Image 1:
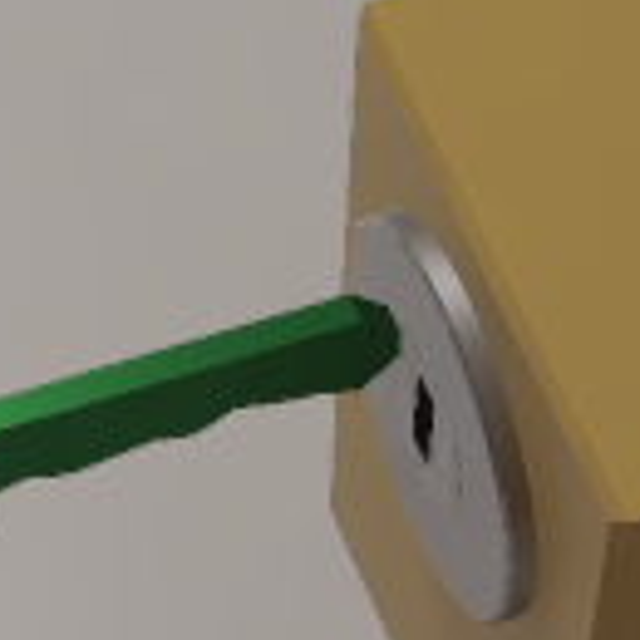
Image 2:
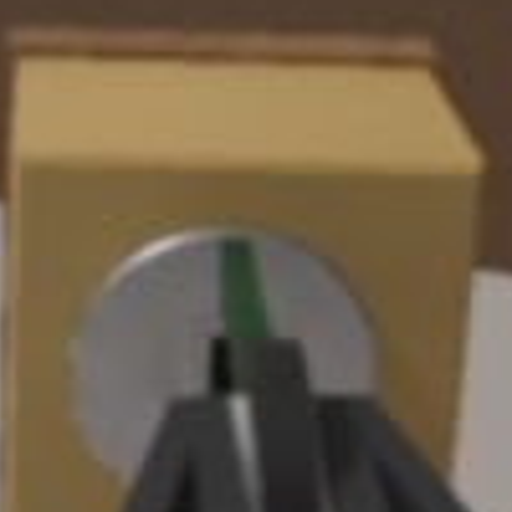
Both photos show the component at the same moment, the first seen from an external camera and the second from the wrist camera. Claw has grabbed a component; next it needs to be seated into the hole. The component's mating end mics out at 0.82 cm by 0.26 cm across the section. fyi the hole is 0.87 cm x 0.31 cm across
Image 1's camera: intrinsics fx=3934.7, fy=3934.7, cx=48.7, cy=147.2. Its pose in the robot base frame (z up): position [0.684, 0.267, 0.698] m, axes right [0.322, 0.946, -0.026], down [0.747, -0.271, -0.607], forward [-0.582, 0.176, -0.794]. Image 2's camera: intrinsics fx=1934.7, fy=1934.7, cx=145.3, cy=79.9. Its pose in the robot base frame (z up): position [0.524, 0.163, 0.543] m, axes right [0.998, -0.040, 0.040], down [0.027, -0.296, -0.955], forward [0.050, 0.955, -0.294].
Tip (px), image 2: [232, 267]
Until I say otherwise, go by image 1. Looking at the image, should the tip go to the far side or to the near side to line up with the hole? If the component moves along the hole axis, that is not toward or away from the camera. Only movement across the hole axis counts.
Far side
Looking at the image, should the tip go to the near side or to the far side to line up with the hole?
Far side
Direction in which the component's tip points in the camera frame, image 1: [0.95, -0.27, 0.18]
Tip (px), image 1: [394, 330]
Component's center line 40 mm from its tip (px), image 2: [275, 471]
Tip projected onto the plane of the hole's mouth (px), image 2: [229, 256]
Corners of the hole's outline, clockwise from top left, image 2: [209, 335], [241, 335], [236, 416], [205, 415]
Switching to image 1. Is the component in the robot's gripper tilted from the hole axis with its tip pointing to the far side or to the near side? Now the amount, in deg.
0°
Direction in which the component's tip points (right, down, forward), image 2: [-0.04, -0.30, 0.95]
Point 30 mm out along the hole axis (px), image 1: [31, 540]
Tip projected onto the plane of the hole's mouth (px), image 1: [432, 319]
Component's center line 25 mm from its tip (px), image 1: [55, 432]
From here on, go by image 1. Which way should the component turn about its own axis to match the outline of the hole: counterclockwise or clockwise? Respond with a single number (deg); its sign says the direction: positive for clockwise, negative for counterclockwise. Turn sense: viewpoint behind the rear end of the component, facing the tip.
2
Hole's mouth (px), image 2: [223, 376]
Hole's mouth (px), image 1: [423, 421]
